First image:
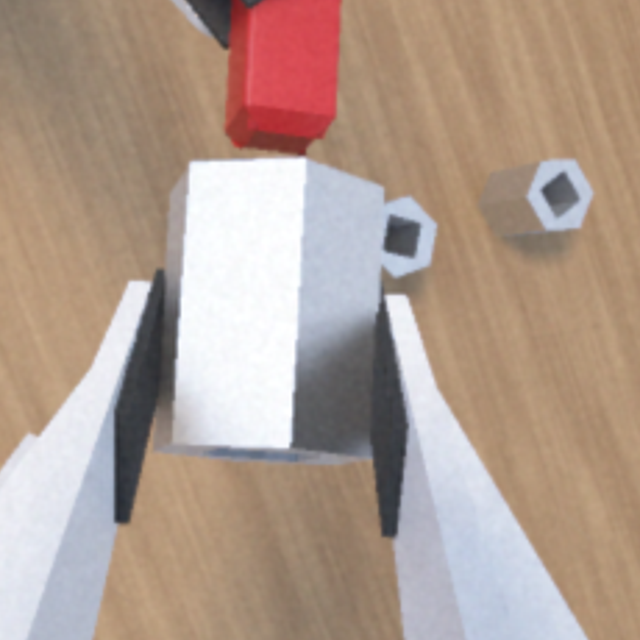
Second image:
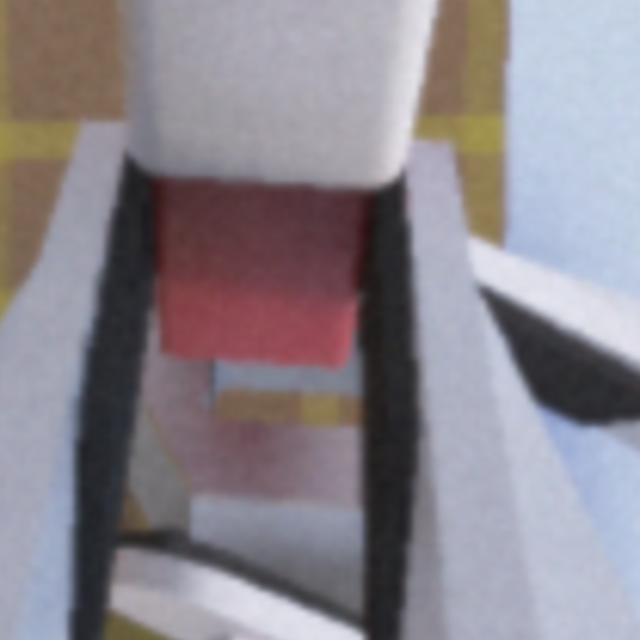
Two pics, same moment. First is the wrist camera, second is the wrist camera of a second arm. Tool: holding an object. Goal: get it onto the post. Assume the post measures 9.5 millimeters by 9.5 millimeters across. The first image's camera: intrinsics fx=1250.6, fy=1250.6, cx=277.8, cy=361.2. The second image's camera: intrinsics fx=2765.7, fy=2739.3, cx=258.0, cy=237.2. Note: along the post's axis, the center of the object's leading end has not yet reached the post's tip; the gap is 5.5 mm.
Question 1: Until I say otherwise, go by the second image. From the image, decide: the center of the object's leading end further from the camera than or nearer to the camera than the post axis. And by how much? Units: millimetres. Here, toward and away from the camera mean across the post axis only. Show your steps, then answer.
The second image: leading end at (305, 335), post at (257, 286)
The first image: leading end at (274, 187), post at (277, 143)
Let g be the gap along the axis, d the offset away from the second image's camera, and s the offset to the right in the second image
s ≈ 2.7 mm
In the second image it looks 2.5 mm out along the axis: 0.33 g - 0.94 d + 0.03 s = 2.5
In the first image it looks 4.3 mm out along the axis: 0.95 g + 0.07 d - 0.31 s = 4.3
Solving: g = 5.5 mm, d = -0.7 mm
So: 0.7 mm nearer
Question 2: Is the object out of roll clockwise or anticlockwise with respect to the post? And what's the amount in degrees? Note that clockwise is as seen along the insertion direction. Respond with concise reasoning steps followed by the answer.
Across its leading end, its midline runs from (113, 323) to (496, 347)
Matched to the post, that would run from (113, 323) to (496, 347)
So it's rolled about 0°
So: 0 degrees
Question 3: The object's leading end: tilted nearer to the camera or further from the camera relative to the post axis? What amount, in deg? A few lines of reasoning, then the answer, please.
Leading end at (305, 335)
20 mm back along its center line: (292, 439)
If it were straight, that would be at (292, 438)
The difference has a component of 0.7 px nearer to the camera
At about 15.98 px/mm, that's 0.7 / 15.98 = 0.0 mm
Its rear end leans asin(0.0 / 20) = 0° that way
So: 0 degrees
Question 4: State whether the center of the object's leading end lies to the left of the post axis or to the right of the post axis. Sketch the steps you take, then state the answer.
Leading end at (305, 335), post at (257, 286)
Gap along the axis ≈ 5.5 mm
Pushed straight on, it lands at (309, 302)
Its miss has a component of 53.4 px to the right
Scale that way ≈ 19.56 px/mm
Offset = 53.4 / 19.56 = 2.7 mm
So: Right
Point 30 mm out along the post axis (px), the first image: (261, 440)
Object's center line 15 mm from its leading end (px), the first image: (266, 339)
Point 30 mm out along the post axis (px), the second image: (247, 445)
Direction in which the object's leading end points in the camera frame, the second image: [0.02, -0.35, -0.94]
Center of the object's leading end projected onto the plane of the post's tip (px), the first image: (277, 133)
